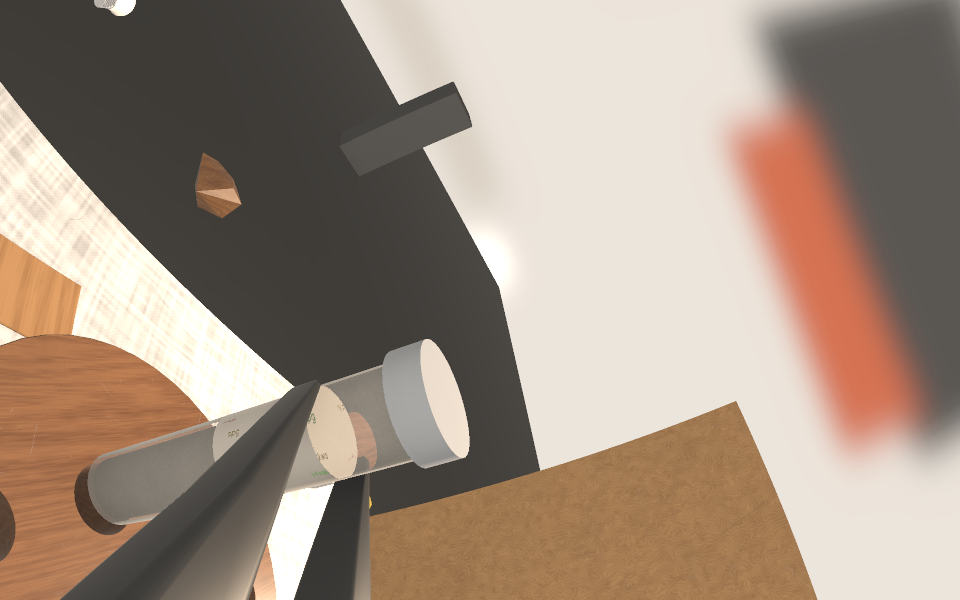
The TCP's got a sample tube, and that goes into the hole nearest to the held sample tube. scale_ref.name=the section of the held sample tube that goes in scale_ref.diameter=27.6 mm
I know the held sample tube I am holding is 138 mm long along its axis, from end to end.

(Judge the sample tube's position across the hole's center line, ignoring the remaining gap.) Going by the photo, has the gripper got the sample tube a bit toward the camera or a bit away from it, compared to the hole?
A bit away from the camera, 2.0 mm.
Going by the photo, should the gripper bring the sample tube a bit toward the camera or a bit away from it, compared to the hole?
A bit toward the camera, 2.0 mm.
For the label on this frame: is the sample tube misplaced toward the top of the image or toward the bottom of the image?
Top
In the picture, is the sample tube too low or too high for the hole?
It's too high in the picture.
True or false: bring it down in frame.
True
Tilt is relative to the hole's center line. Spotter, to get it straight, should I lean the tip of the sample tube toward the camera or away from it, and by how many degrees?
Away from the camera, 2°
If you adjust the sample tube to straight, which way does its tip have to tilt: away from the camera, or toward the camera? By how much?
Away from the camera, 2 degrees
